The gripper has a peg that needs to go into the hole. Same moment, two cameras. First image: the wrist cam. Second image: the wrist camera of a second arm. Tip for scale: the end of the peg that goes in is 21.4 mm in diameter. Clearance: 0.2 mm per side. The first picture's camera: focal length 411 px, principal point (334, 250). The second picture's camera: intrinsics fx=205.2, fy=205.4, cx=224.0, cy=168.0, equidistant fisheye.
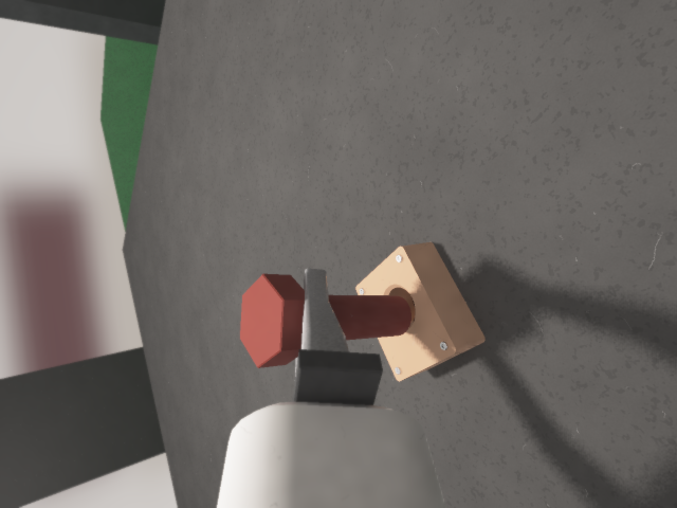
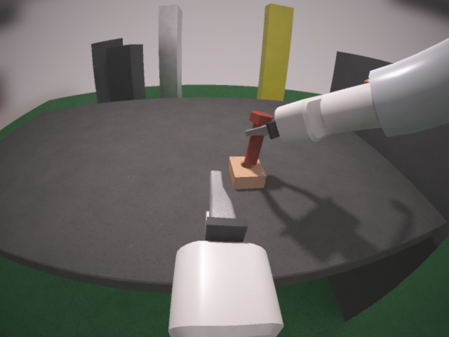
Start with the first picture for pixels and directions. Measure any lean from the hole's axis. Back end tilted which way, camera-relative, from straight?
Toward the camera.

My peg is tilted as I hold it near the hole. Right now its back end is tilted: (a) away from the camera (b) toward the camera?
b

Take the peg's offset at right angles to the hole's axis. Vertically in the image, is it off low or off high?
Low

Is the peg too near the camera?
Yes

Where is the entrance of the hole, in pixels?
(398, 307)

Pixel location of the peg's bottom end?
(395, 315)

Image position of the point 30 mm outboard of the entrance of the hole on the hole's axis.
(356, 318)

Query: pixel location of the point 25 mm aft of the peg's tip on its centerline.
(362, 316)

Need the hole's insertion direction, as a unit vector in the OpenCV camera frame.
[0.81, -0.11, 0.58]

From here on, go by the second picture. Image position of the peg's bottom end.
(250, 162)

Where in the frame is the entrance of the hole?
(247, 164)

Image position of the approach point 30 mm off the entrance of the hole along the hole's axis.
(249, 148)

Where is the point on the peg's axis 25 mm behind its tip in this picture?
(254, 148)

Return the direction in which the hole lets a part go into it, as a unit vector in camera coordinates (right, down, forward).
[-0.05, 0.83, 0.55]

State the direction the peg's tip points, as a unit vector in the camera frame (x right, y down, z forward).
[-0.19, 0.89, 0.42]

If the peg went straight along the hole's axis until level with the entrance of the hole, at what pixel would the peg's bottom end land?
(249, 165)

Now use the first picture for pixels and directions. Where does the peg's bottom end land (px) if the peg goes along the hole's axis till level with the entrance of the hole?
(405, 313)

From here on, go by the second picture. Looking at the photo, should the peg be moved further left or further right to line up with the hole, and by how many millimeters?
Further left, 4.1 mm
